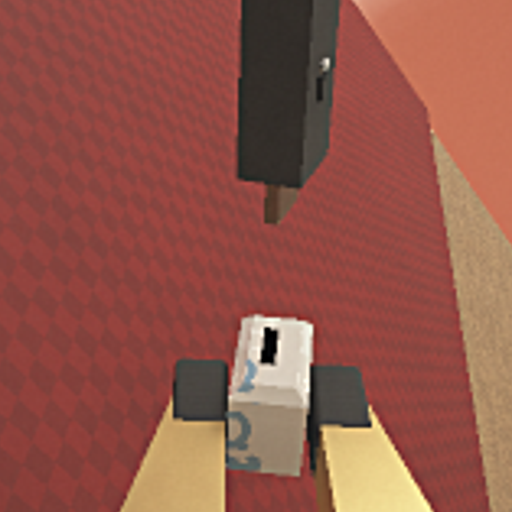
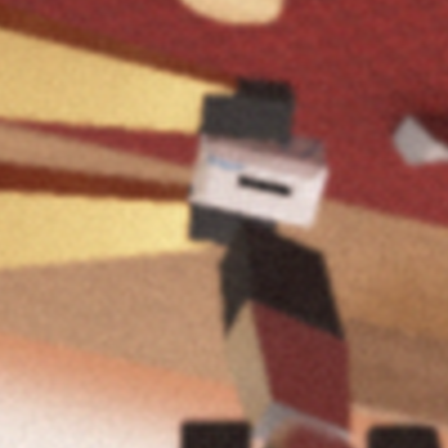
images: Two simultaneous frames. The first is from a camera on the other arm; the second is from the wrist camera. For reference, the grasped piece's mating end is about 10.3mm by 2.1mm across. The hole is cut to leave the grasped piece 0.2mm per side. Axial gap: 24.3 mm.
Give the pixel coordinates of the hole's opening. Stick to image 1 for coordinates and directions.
(269, 346)
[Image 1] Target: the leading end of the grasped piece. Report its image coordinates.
(281, 211)
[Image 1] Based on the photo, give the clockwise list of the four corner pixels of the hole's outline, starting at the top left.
(264, 327), (279, 328), (275, 365), (259, 364)
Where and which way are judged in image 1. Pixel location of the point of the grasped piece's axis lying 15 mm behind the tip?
(286, 112)
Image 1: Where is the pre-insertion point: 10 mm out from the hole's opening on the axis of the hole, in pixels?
(274, 293)
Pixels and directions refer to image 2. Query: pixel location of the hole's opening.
(265, 186)
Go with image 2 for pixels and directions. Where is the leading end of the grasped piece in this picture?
(267, 240)
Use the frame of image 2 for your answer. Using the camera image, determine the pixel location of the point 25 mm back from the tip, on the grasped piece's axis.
(279, 306)
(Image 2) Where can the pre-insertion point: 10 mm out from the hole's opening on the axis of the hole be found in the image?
(266, 207)
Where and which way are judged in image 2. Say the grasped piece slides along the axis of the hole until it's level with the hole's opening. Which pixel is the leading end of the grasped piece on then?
(265, 185)
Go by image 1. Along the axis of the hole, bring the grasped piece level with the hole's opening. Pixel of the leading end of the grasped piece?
(269, 345)
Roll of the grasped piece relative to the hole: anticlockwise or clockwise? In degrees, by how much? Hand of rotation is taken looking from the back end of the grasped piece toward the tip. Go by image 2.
clockwise, 14°
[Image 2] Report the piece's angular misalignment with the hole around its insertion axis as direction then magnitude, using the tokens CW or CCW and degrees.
CW 14
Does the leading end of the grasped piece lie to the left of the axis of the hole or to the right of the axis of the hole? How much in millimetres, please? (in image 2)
0 mm
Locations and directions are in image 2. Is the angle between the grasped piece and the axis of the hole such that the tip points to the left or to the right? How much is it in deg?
left, 3°
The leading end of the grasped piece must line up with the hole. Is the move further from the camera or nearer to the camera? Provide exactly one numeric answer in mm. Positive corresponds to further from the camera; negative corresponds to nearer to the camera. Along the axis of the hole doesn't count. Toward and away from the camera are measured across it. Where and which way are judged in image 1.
0
